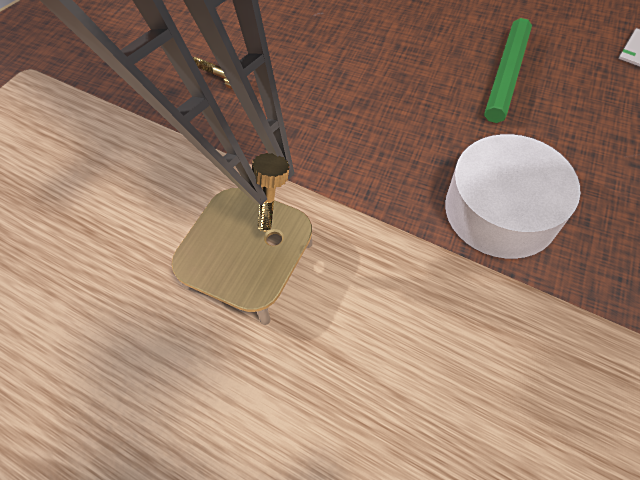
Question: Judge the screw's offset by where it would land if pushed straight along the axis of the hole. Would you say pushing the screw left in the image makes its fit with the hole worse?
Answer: Yes
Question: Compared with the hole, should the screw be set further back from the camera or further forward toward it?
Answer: Further back
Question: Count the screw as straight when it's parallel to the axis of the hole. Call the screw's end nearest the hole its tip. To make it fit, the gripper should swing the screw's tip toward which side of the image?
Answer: Right
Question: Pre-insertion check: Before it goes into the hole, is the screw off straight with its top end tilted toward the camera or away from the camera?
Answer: Its top end is tilted 9.8° away from the camera.
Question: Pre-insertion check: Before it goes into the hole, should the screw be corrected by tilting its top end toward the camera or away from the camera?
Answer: Its top end should be tilted 9.8° toward the camera.
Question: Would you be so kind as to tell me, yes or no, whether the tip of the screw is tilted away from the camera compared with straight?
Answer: No
